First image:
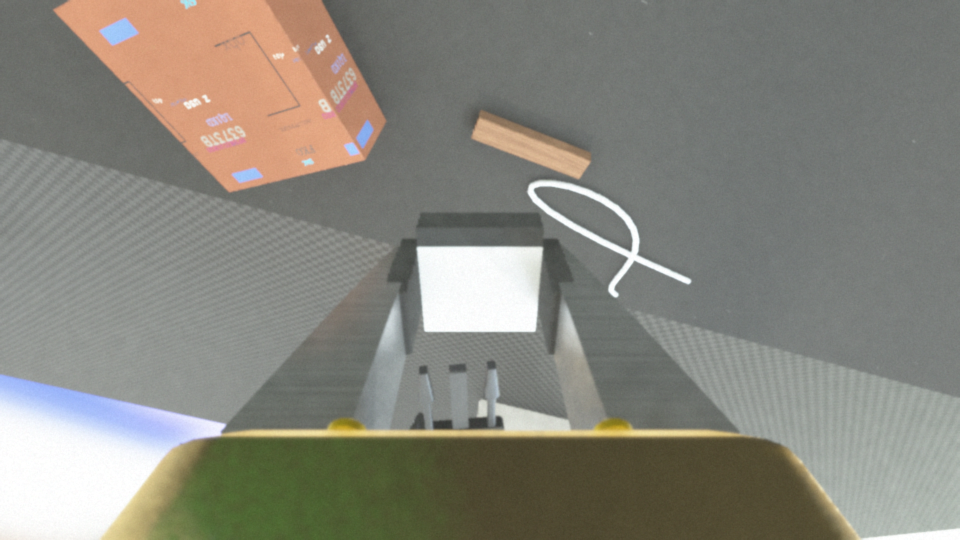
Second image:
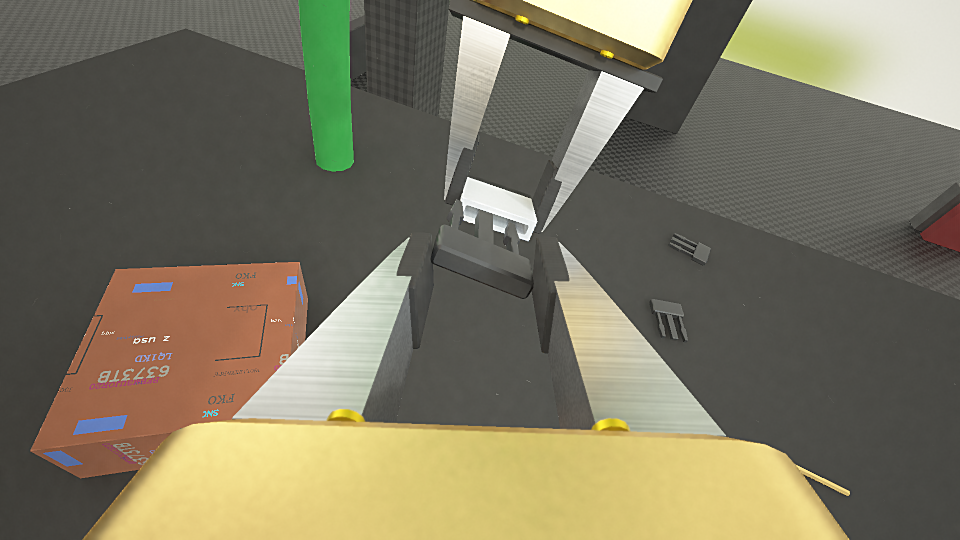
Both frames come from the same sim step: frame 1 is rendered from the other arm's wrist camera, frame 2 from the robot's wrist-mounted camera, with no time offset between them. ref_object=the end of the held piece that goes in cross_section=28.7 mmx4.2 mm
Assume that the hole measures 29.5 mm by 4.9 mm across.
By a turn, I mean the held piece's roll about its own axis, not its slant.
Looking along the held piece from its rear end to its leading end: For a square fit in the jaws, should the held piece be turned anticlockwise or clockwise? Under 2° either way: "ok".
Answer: Anticlockwise
